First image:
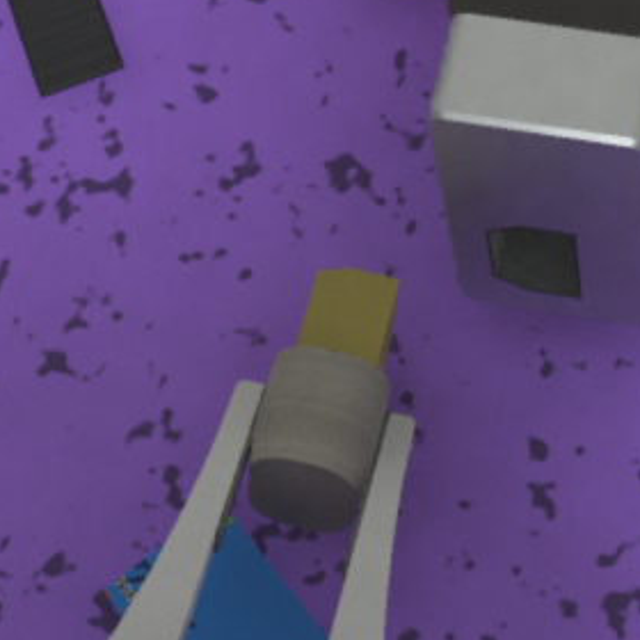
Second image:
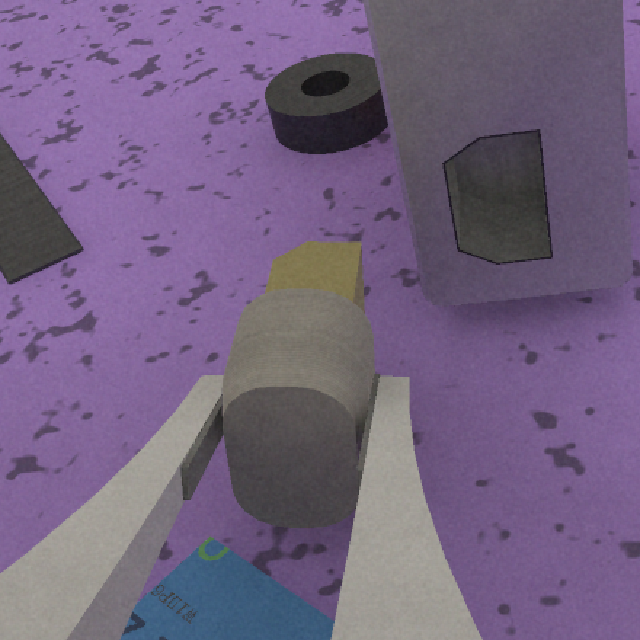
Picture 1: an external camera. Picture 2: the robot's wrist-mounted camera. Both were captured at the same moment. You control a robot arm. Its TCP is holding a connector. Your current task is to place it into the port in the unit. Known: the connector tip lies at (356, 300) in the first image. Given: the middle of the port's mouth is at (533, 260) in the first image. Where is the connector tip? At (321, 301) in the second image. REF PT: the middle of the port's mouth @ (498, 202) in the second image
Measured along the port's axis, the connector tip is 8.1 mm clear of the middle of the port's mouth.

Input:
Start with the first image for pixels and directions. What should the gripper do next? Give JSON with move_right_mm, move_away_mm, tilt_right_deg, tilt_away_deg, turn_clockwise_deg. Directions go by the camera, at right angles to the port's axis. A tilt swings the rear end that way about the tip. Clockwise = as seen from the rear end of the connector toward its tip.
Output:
{"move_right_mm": 27.8, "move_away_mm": -14.7, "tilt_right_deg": 1, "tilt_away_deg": 4, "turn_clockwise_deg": -9}
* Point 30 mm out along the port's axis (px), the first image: (497, 426)
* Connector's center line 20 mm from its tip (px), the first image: (326, 405)
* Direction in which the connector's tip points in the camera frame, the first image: [0.19, -0.77, 0.61]
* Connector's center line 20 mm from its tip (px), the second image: (306, 382)
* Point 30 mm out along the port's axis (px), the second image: (506, 328)
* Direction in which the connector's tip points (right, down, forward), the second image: [0.02, -0.63, 0.78]
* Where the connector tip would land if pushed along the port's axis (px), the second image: (325, 270)
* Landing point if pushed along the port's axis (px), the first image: (367, 258)
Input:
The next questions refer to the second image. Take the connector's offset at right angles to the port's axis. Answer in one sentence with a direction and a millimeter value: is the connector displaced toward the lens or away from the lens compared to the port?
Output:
It is displaced 15.1 mm away from the lens.
